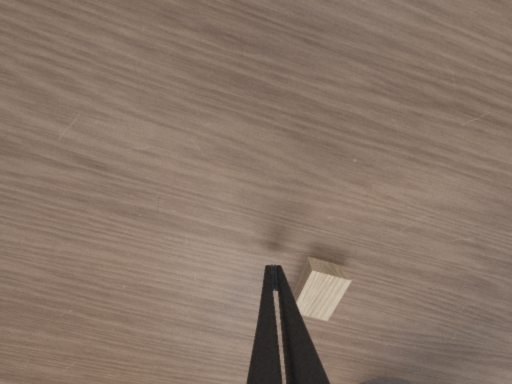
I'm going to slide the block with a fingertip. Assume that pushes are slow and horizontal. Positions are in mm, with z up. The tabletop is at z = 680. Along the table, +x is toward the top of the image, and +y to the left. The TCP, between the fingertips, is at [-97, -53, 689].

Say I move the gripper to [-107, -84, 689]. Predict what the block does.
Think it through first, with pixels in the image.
The push goes from [273, 267] to [321, 279].
In the image, it goes mostly right.
The center of mass is at [317, 289].
The push's line passes above the center of mass.
Pushing right, above the center of mass, turns it clockwise.
Answer: It slides, and turns clockwise by about 35° (seen from above).
